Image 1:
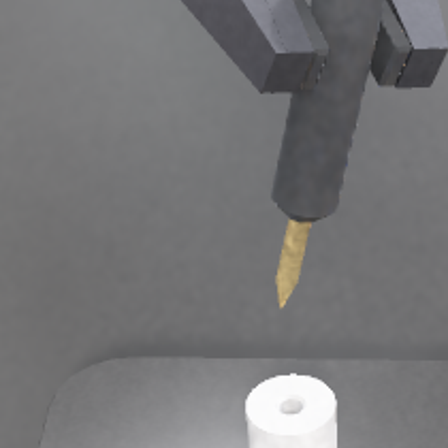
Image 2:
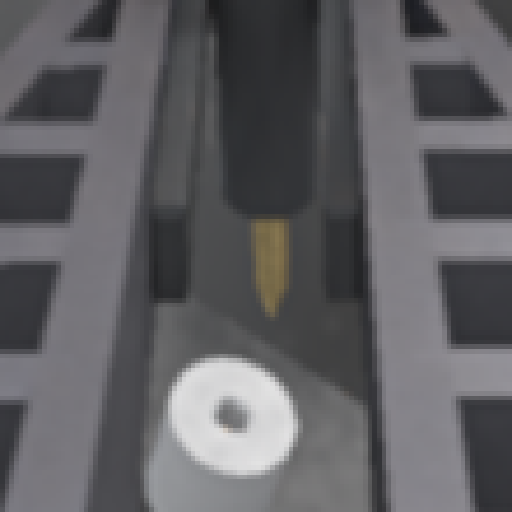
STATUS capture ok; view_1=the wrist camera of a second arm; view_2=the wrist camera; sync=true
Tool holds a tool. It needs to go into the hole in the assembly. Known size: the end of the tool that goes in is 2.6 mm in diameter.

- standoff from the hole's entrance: 14.8 mm
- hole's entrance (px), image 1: (290, 404)
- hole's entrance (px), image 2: (232, 415)
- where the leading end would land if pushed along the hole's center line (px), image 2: (232, 428)
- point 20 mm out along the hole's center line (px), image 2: (286, 257)
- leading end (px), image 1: (280, 307)

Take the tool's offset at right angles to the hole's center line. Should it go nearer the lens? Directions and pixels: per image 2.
No

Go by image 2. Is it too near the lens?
Yes

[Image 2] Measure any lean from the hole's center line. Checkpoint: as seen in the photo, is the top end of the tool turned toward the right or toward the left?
left

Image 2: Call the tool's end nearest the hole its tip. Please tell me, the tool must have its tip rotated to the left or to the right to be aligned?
To the left.
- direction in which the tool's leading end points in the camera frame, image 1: [-0.20, 0.85, 0.48]
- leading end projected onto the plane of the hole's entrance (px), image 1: (286, 398)
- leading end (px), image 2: (272, 313)
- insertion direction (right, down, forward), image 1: [0.02, 0.81, 0.59]

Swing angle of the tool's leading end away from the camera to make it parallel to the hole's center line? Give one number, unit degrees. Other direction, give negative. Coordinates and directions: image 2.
-4
